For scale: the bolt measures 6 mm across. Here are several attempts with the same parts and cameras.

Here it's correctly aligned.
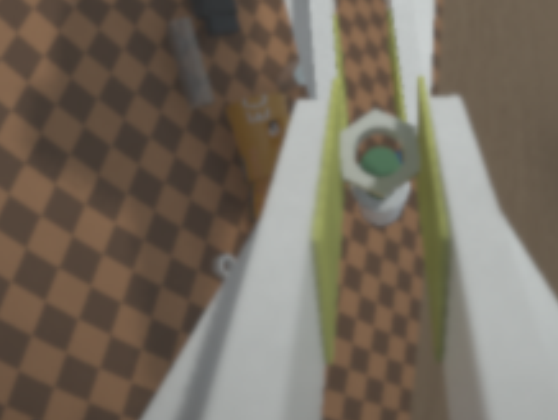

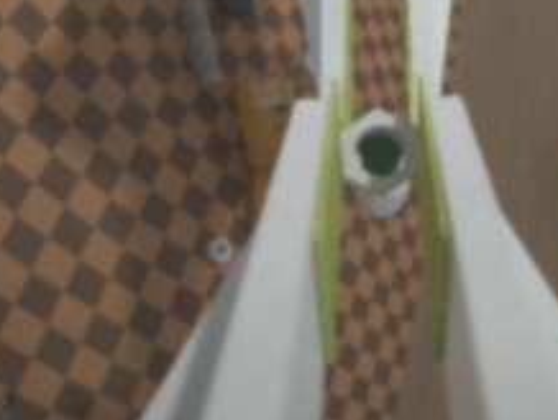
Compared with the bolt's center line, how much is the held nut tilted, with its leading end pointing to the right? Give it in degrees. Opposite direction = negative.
-3

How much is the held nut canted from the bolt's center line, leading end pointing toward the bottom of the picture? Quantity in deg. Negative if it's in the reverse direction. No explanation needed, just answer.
+1

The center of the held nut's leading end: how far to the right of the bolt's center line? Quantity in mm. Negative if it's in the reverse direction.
-0.2
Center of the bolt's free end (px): [380, 147]
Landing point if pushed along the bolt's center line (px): [378, 158]

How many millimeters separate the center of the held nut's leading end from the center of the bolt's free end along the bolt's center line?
Can't tell exactly when looking along the axis: about 0 to 7 mm. A side view would settle it.

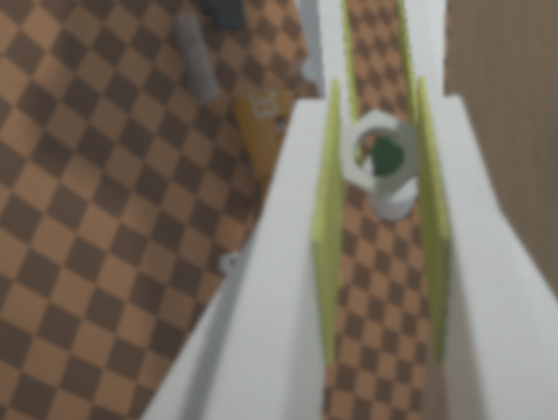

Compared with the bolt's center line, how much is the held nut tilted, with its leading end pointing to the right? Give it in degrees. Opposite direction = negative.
-1

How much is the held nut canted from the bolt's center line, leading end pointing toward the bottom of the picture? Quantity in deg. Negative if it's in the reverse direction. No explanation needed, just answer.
0

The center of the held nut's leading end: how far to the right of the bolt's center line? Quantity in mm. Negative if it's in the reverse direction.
-1.6
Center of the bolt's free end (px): [391, 153]
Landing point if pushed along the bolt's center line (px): [380, 161]

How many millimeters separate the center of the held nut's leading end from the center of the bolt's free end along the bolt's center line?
Can't tell exactly when looking along the axis: about 0 to 9 mm. A side view would settle it.

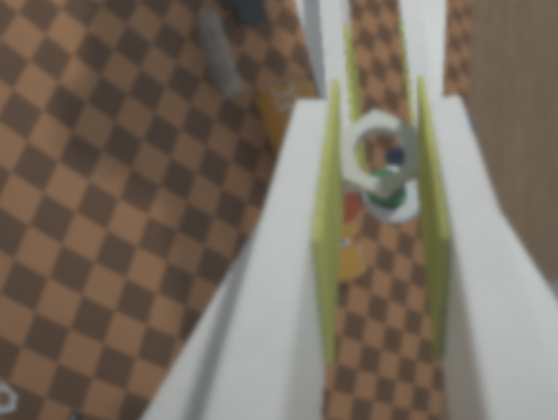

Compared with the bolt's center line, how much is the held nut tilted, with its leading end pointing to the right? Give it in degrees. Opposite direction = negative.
-4

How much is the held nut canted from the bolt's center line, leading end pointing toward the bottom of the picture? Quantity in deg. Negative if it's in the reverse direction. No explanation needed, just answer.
+3

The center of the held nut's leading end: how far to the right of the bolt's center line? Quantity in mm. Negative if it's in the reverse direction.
+0.1
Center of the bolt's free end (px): [383, 186]
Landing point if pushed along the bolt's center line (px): [384, 165]

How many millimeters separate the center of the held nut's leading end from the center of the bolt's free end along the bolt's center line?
Can't tell exactly when looking along the axis: about 6 to 17 mm. A side view would settle it.

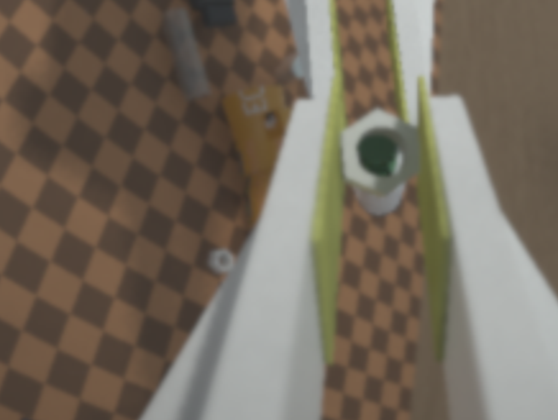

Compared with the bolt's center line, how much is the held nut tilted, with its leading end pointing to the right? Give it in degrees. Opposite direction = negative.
-7

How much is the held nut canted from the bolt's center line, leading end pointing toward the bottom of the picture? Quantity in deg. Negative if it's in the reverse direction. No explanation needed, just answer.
0

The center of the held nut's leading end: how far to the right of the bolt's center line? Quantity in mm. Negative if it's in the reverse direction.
0.0
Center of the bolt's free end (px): [377, 142]
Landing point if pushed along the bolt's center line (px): [377, 159]

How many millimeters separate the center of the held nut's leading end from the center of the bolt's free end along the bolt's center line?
Can't tell exactly when looking along the axis: about 0 to 7 mm. A side view would settle it.

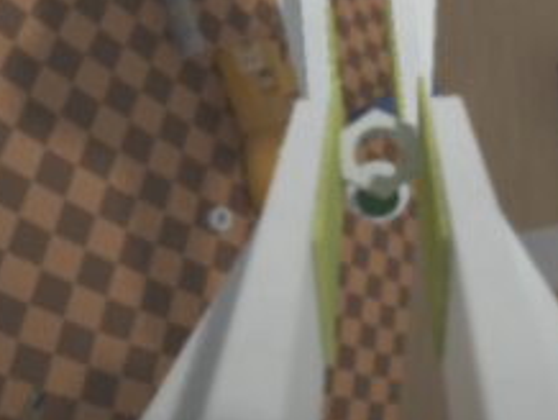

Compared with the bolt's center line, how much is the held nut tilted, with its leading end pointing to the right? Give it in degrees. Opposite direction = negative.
+1

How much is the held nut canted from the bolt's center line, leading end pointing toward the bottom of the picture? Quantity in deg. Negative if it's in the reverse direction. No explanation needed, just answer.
+8

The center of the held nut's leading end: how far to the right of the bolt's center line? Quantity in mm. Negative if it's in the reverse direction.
+0.2
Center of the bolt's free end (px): [378, 196]
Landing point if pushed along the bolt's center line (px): [379, 158]

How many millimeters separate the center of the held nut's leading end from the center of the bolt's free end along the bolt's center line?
Can't tell exactly when looking along the axis: about 0 to 8 mm. A side view would settle it.

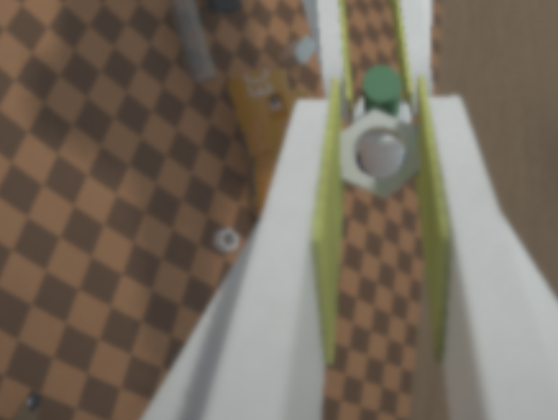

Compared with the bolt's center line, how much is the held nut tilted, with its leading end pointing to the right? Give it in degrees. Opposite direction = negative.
+2

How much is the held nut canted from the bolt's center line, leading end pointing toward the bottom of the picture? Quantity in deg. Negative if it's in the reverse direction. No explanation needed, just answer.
0

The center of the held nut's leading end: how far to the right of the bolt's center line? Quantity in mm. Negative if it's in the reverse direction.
-0.1
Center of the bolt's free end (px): [381, 83]
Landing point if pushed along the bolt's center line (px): [380, 164]
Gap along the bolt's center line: 6.0 mm

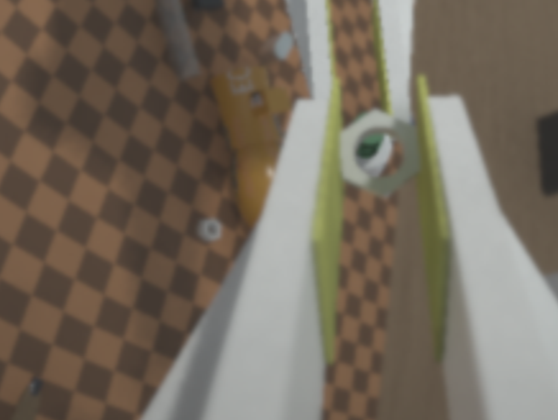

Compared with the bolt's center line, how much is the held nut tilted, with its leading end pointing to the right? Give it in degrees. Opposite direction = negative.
+3

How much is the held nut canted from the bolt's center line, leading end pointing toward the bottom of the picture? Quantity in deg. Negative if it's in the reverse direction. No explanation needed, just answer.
+2

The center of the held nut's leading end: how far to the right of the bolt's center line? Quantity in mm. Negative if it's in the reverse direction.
+0.6
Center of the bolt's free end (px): [369, 128]
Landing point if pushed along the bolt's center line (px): [372, 174]

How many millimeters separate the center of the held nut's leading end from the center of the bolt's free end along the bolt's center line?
Can't tell exactly when looking along the axis: about 19 to 31 mm. A side view would settle it.
